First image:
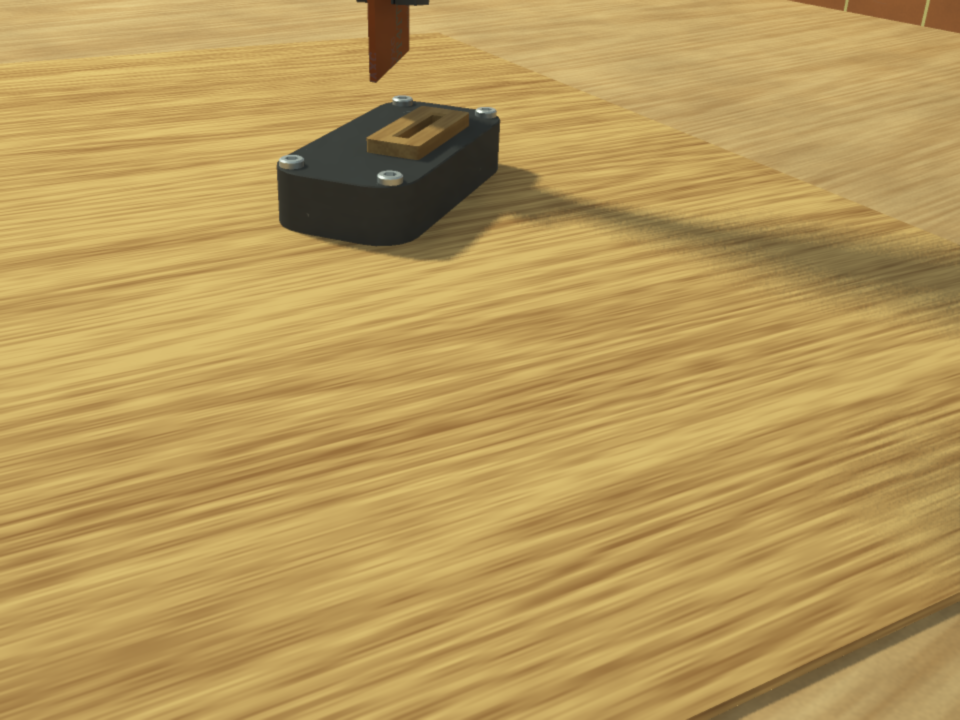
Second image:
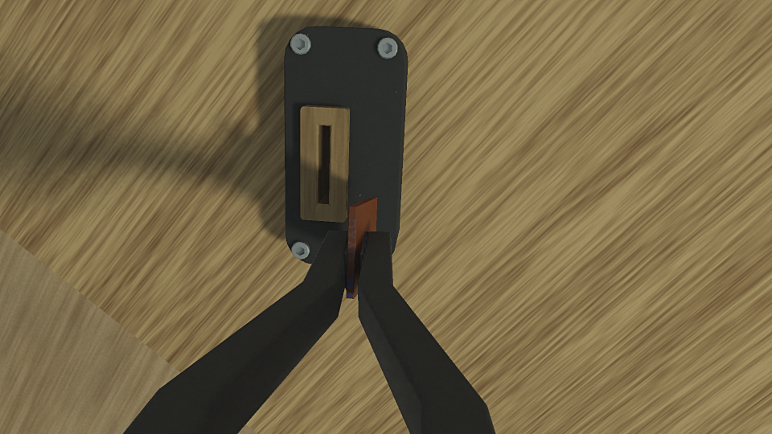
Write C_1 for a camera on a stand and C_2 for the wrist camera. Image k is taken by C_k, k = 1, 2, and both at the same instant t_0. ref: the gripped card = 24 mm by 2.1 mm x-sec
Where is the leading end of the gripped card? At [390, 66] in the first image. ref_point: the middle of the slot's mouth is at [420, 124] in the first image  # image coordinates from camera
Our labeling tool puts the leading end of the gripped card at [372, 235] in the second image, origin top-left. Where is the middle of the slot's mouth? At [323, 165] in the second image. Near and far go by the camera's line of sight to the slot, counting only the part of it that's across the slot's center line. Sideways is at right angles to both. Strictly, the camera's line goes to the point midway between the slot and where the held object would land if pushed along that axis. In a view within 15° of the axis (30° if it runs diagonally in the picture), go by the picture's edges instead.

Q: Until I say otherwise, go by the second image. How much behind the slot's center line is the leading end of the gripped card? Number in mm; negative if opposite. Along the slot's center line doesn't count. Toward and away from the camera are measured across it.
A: 8.6
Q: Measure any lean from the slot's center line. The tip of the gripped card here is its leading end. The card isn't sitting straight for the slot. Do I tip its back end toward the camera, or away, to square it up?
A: Away
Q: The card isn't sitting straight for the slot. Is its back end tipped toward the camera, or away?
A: Toward
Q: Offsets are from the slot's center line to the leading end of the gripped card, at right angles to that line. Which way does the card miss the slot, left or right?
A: right
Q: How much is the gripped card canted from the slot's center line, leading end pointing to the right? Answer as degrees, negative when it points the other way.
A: 8
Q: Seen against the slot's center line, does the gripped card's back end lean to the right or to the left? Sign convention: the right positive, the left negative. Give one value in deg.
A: -8
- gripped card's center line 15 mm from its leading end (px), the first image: [389, 14]
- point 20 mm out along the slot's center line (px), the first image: [421, 48]
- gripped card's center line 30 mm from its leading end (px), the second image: [352, 251]
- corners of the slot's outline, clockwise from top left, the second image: [318, 125], [329, 126], [328, 204], [317, 204]
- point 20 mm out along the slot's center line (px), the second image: [310, 180]
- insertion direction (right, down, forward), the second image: [0.09, -0.29, 0.95]
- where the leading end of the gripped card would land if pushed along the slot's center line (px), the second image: [376, 226]
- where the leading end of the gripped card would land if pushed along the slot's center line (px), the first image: [390, 100]
